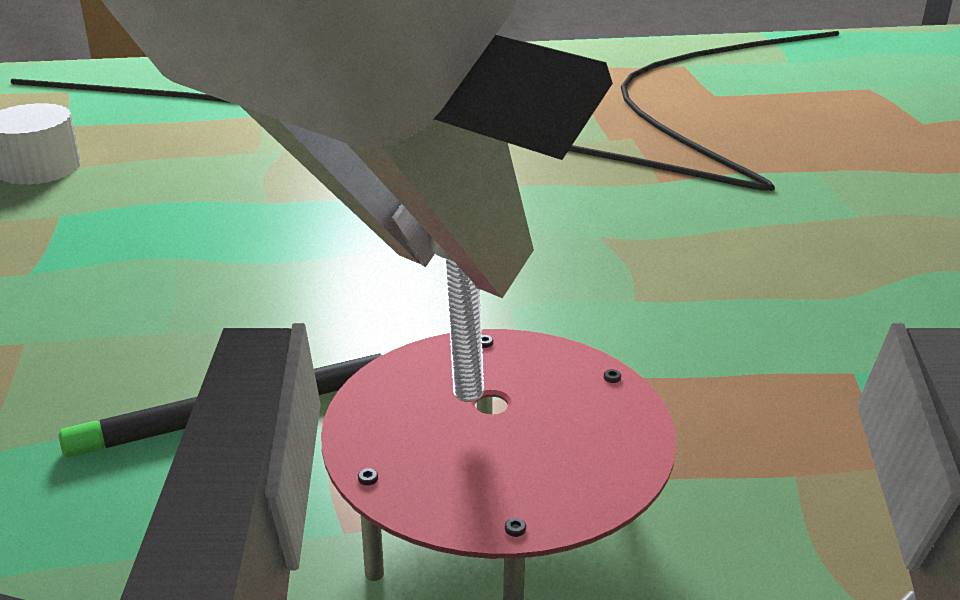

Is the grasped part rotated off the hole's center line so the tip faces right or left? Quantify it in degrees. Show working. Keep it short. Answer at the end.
Tip at (468, 392)
30 mm back along its center line: (464, 299)
If it were straight, that would be at (468, 294)
The difference has a component of 4.5 px left
At about 4.1 px/mm, that's 4.5 / 4.1 = 1.1 mm
Its rear end leans asin(1.1 / 30) = 2° that way, so its tip points right
=> right, 2°

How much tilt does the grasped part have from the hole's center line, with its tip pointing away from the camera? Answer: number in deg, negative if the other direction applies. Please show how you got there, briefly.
If it were straight, the grasped part would be seen about 53° from end-on
It's seen about 49° from end-on
Its rear end leans 53 - 49 = 4° towards the camera, so its tip points away from the camera
=> 4

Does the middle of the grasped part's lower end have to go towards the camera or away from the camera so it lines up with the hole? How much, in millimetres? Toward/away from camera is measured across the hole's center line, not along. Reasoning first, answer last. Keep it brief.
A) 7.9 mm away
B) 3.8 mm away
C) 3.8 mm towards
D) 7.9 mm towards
Tip at (468, 392), hole at (491, 401)
Gap along the axis ≈ 8.8 mm
Pushed straight in, it lands at (468, 419)
Its miss has a component of 18.1 px towards the camera
Scale that way ≈ 2.3 px/mm
Offset = 18.1 / 2.3 = 7.9 mm
=> A
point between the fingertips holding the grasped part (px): (466, 255)
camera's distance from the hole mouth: 28.4 cm
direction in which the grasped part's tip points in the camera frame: [0.03, 0.82, 0.58]
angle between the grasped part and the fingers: 27°
